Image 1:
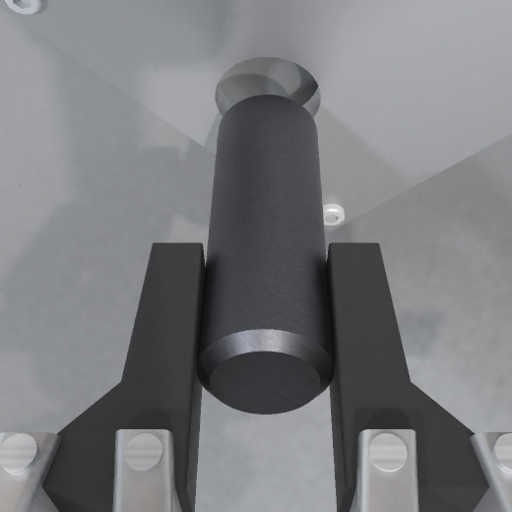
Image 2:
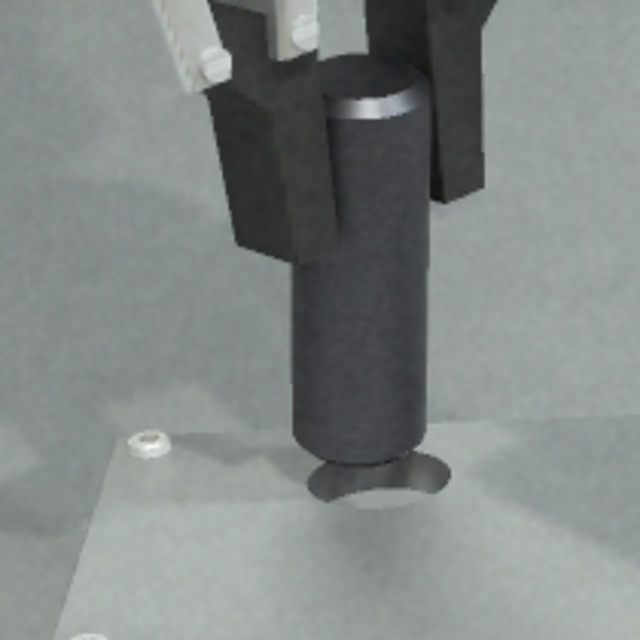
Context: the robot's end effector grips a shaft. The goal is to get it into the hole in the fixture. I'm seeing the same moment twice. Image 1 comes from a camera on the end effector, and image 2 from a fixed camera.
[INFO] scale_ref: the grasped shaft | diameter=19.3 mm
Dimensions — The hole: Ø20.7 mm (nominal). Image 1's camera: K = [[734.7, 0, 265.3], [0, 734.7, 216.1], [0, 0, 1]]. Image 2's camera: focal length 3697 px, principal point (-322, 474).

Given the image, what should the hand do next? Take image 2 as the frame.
Tilt the shaft's back end 4° left and 7° farther from the camera, pivoting on its tip. Shift the shaft 2.4 mm right and 2.7 mm closer to the camera. Then push it straight in.
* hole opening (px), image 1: (267, 98)
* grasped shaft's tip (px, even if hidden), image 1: (267, 130)
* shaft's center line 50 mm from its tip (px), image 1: (265, 335)
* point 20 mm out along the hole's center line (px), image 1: (265, 174)
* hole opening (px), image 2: (378, 478)
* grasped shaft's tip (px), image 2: (358, 441)
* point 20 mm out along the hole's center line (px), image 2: (368, 351)
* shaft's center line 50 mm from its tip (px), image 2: (360, 131)
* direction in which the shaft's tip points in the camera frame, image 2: [0.09, 0.86, 0.51]
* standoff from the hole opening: 5.0 mm
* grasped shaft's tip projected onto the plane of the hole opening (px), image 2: (361, 472)
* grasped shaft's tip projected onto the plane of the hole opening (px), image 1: (268, 112)
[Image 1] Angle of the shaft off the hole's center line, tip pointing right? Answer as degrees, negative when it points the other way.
-1
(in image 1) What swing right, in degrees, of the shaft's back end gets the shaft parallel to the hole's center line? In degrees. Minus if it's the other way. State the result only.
-1
